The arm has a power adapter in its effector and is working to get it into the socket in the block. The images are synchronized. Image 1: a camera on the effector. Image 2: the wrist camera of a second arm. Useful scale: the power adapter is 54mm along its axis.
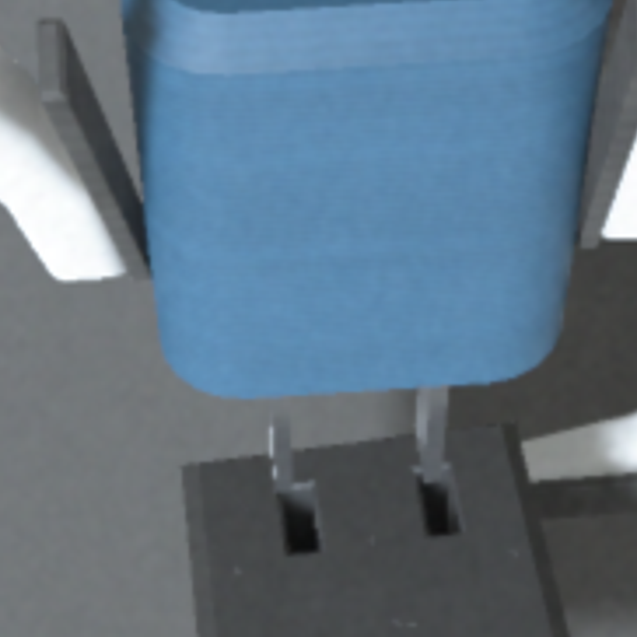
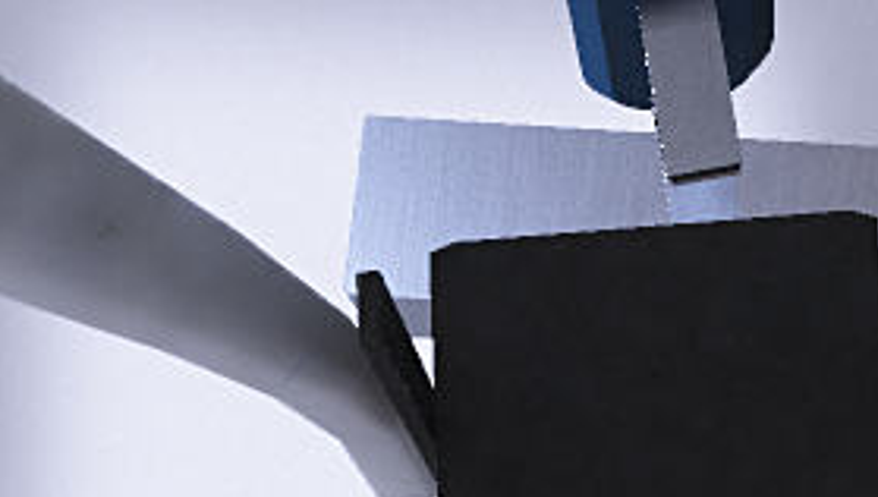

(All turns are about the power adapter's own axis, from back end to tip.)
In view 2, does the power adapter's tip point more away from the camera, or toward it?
toward
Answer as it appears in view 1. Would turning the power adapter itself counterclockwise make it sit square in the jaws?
no
